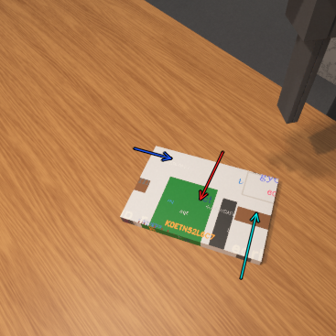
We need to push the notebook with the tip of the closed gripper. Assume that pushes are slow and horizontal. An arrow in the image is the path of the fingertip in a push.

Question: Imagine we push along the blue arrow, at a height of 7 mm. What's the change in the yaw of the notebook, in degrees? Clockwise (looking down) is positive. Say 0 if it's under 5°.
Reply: 8
